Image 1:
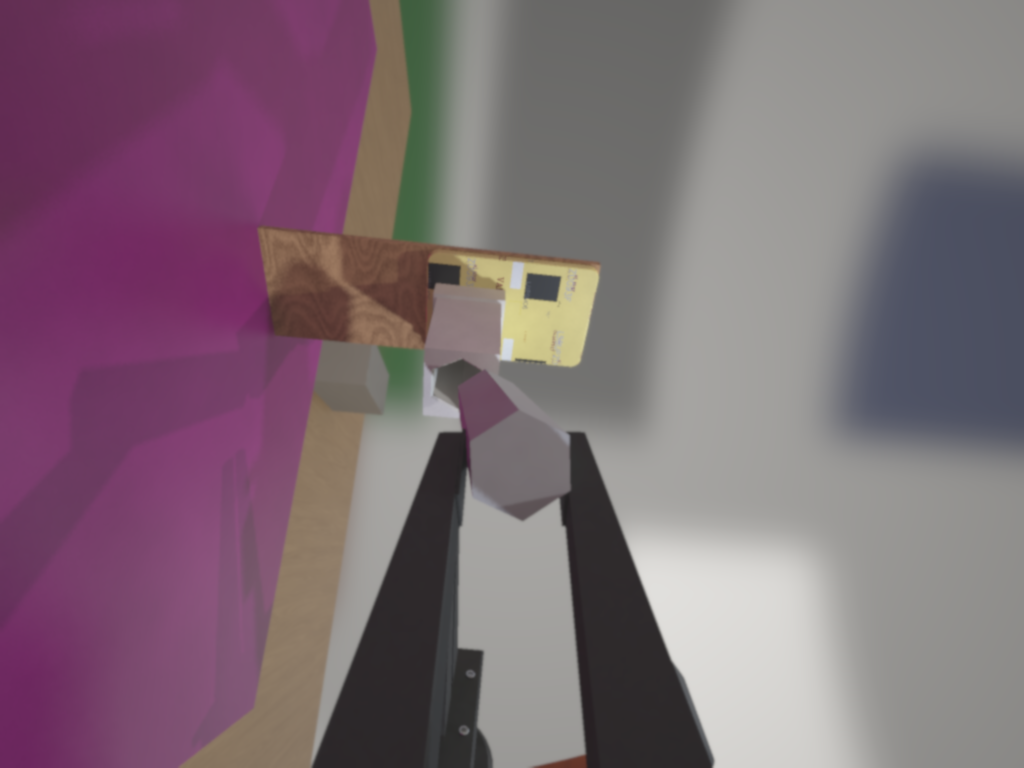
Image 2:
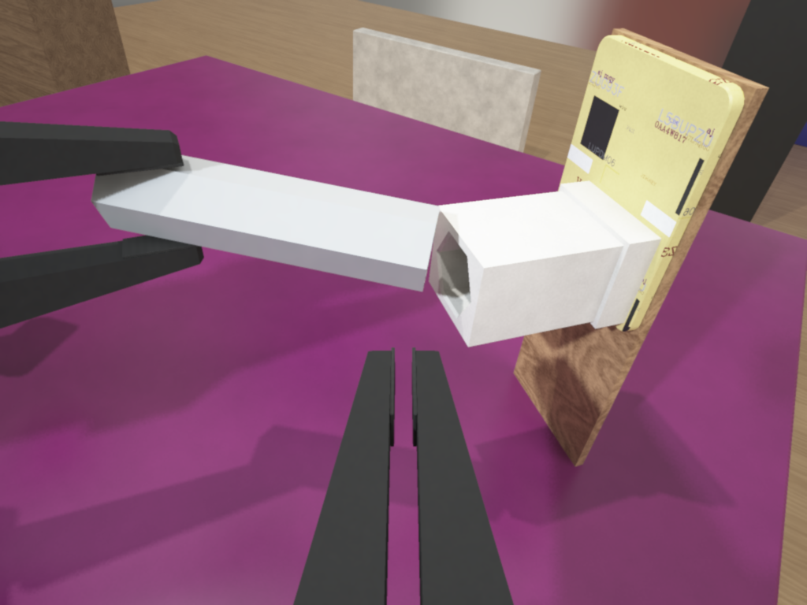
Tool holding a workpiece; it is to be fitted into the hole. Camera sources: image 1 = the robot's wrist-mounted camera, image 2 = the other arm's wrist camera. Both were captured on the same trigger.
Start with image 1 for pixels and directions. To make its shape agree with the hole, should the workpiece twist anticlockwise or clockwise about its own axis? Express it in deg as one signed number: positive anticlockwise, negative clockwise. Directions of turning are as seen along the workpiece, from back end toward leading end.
-7

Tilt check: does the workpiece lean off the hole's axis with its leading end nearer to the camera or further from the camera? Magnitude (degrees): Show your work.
If it were straight, the workpiece would be seen about 37° from end-on
It's seen about 10° from end-on
Its back end leans 37 - 10 = 27° nearer to the camera, so its leading end points further from the camera
=> 27° further

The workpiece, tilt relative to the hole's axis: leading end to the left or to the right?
Left

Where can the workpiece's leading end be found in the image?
(486, 400)

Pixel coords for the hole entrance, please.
(460, 386)

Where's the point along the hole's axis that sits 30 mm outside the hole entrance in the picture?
(454, 427)

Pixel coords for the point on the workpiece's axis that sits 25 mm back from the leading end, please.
(491, 409)

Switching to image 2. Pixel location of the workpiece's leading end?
(431, 249)

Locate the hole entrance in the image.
(452, 275)

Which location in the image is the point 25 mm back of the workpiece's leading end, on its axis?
(357, 234)

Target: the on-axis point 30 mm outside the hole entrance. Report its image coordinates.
(370, 288)

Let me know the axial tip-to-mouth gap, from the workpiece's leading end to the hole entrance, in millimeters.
9.3

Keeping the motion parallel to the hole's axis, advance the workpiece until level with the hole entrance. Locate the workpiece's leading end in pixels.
(457, 245)

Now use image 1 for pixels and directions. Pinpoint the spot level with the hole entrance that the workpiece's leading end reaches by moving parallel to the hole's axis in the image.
(486, 388)
